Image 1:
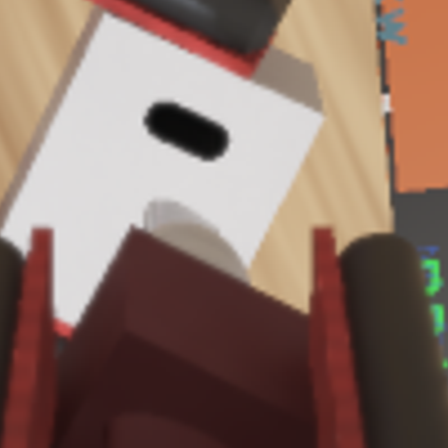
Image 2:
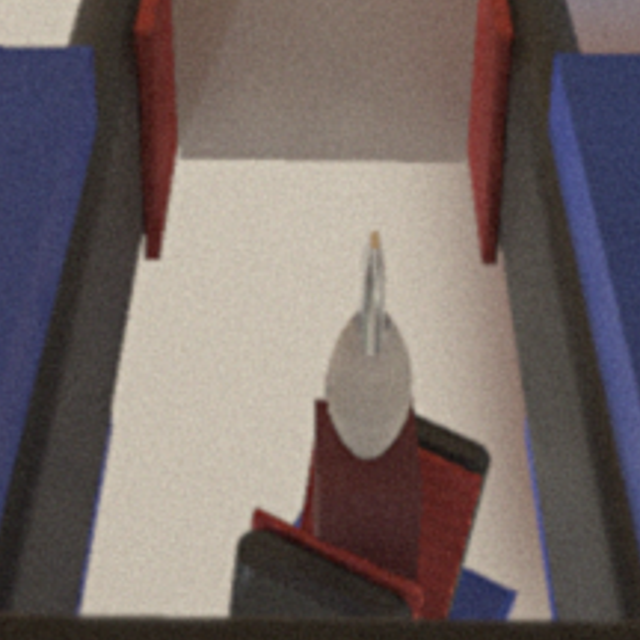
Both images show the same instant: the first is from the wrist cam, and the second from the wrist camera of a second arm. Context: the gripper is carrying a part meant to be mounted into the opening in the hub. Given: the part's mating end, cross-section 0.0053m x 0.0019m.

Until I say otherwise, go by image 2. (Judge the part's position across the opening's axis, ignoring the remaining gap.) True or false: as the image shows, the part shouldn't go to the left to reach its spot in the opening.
True
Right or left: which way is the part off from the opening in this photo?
It's off to the left.
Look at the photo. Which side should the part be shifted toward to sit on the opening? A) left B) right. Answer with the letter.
B
